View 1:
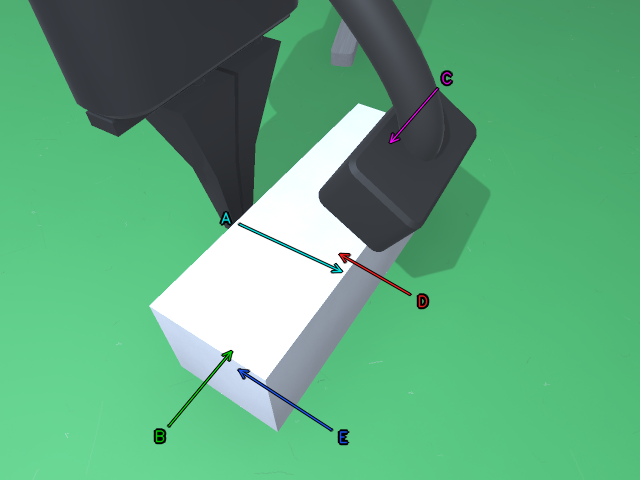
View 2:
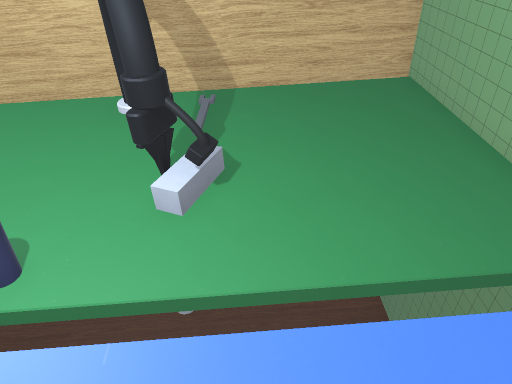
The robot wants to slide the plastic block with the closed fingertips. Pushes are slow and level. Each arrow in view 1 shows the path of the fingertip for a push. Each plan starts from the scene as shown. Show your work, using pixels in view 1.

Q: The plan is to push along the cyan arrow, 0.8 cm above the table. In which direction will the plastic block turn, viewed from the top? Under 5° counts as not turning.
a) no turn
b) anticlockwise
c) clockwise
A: Center of mass: [324, 243]
Path: [239, 224] to [341, 271]
The line of the push goes through the center of mass.
That leaves almost no lever to turn it.
Answer: a

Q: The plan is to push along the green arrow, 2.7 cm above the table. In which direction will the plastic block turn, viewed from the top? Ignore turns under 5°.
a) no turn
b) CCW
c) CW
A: Center of mass: [324, 243]
Path: [168, 426] to [231, 351]
The line of the push goes through the center of mass.
That leaves almost no lever to turn it.
Answer: a

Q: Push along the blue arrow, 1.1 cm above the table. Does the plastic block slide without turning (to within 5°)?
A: Center of mass: [324, 243]
Path: [331, 429] to [239, 370]
Looking along the push, its line passes 6.6 cm left of the center of mass.
Pushing on the left turns it clockwise.
Answer: No.
